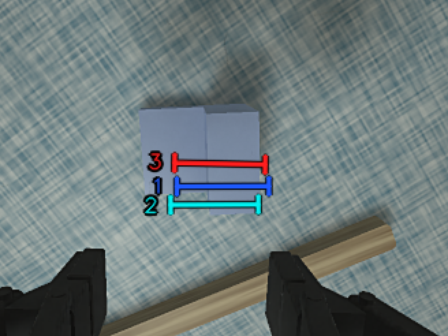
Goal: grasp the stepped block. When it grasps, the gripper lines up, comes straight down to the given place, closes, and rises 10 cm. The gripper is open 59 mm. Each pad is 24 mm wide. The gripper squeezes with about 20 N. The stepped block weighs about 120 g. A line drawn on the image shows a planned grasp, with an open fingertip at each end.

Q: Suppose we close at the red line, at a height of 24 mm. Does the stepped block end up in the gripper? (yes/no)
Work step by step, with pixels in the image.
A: Open fingertips: (174, 162) and (265, 164)
Way in: clear.
The fingers overlap it by 33 mm from their tips.
Width at the pads: 28 mm
Once gripped, the pads press on it head-on.
Weight: about 120 g
Center of mass: (213, 153), 13 mm horizontally from the middle of where it's gripped
The pads can hold that.
Answer: yes
